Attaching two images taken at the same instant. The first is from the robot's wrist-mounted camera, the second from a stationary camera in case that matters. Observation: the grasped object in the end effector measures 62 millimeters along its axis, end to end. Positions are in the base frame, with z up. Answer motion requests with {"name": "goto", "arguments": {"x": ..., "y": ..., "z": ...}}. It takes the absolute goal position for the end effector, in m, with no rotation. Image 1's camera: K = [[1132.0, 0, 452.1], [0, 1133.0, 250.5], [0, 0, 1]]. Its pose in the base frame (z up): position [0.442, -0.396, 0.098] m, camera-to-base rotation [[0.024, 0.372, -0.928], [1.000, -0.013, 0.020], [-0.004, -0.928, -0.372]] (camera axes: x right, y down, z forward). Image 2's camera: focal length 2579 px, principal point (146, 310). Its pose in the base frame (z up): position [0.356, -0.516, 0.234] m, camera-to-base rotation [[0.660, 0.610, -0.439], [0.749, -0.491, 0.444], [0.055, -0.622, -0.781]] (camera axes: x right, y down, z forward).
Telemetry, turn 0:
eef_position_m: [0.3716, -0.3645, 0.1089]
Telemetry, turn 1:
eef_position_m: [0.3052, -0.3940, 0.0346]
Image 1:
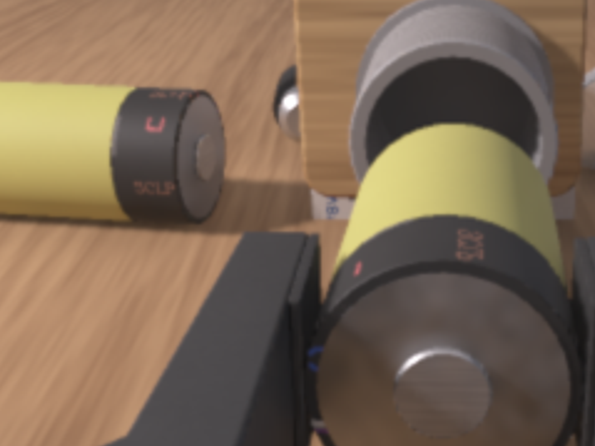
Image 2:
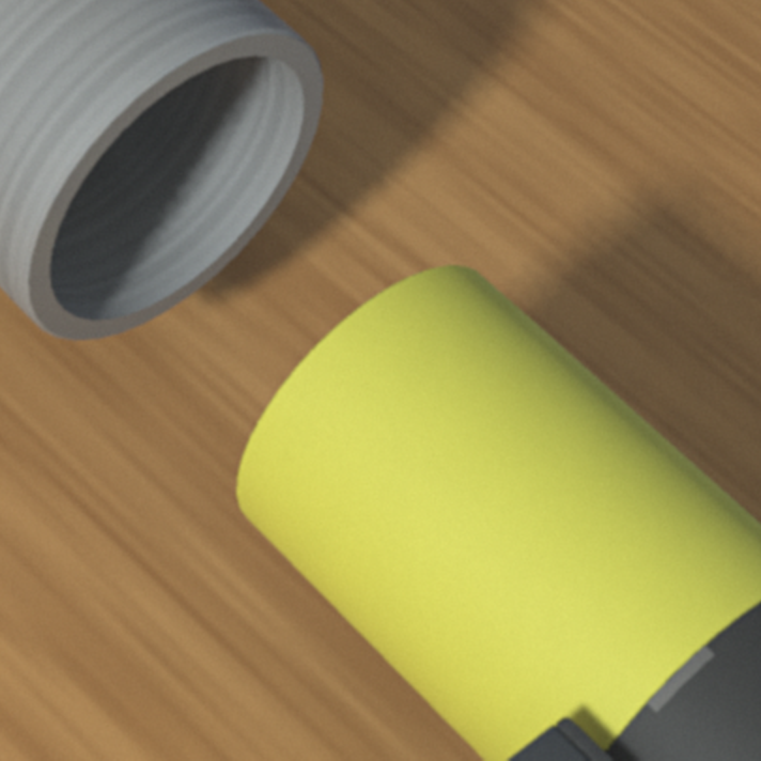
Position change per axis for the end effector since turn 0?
[-0.0664, -0.0295, -0.0743]

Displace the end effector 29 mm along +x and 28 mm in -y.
{"name": "goto", "arguments": {"x": 0.3342, "y": -0.4220, "z": 0.0346}}

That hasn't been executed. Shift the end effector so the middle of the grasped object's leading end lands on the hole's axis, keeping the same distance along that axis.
{"name": "goto", "arguments": {"x": 0.3052, "y": -0.3943, "z": 0.0393}}
